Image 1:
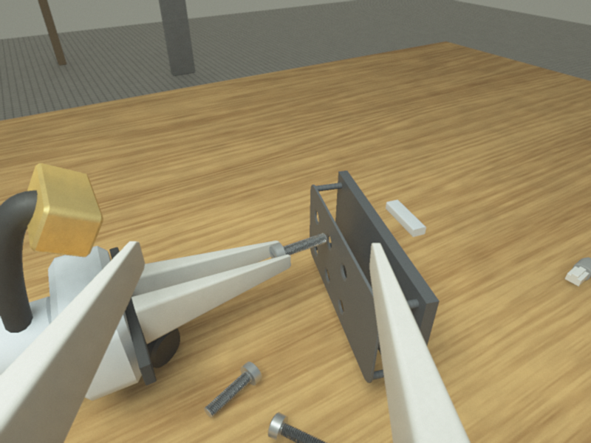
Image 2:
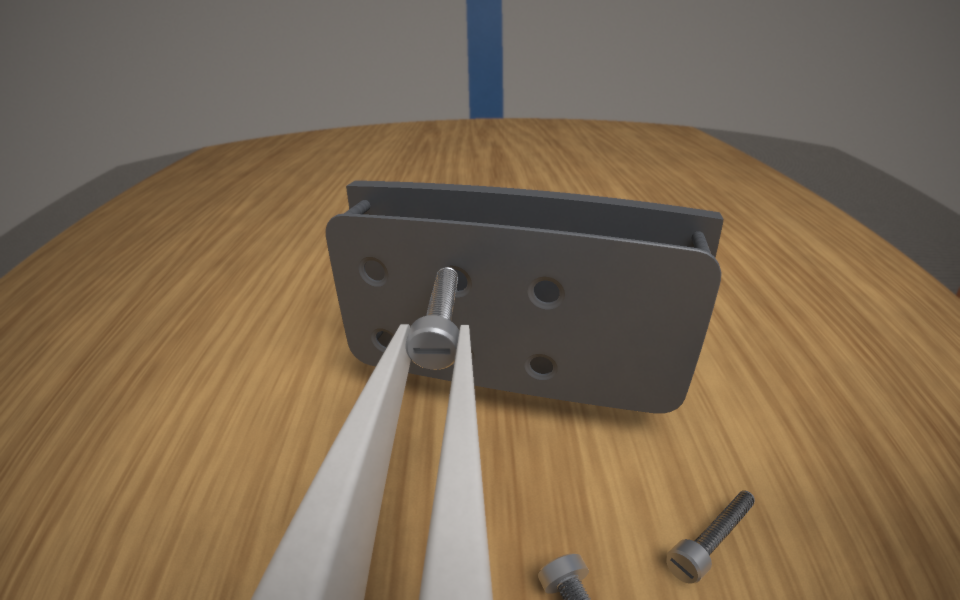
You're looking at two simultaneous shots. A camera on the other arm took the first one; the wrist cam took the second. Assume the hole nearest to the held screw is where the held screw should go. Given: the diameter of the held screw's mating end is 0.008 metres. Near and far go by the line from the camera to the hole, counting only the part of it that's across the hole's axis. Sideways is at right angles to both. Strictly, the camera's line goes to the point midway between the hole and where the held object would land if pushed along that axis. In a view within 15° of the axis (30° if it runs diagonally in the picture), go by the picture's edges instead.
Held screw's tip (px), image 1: x=324, y=237
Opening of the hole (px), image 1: x=328, y=242
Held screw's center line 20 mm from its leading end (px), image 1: x=300, y=246
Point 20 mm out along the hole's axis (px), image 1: x=302, y=246
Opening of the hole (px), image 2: x=454, y=281
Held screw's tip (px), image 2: x=447, y=276
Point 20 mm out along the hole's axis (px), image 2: x=434, y=311
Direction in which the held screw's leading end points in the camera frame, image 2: [0.05, -0.55, 0.84]
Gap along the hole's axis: 3.1 mm
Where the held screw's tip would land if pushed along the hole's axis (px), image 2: x=450, y=272
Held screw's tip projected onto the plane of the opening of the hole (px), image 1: x=328, y=237

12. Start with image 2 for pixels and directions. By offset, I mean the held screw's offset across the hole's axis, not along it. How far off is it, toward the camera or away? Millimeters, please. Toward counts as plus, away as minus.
+2.3 mm

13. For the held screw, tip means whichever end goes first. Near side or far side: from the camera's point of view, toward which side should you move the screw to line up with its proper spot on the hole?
Far side

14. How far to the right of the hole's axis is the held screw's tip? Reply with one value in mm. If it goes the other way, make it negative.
-3.2

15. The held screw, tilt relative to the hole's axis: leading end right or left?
Left
